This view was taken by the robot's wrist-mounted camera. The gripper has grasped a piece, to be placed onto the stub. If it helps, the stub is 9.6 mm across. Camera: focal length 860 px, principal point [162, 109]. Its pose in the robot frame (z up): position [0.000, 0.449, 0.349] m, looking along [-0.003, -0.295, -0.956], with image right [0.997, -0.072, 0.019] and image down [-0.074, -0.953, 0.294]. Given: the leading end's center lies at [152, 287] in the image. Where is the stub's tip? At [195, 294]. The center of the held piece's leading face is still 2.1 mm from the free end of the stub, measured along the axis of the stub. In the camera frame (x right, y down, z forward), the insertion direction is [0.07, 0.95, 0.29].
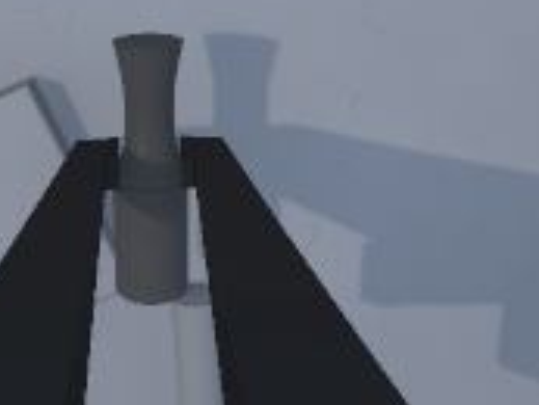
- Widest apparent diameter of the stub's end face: 50 px
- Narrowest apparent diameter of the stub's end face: 25 px
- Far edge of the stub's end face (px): [194, 281]
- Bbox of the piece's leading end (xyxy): [115, 269, 188, 305]
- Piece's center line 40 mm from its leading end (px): [148, 82]
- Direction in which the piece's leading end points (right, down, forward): [0.01, 0.96, 0.29]
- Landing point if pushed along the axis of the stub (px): [153, 297]
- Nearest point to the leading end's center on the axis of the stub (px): [195, 284]
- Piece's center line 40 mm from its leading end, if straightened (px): [135, 83]
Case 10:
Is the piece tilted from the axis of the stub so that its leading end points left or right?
Left
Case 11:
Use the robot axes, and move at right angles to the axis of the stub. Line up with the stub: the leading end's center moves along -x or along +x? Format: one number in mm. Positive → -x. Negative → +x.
-8
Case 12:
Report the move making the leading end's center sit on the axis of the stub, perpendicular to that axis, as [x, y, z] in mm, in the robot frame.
[8.1, 0.0, 0.0]
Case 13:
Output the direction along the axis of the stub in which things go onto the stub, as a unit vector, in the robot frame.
[0.00, -1.00, 0.00]
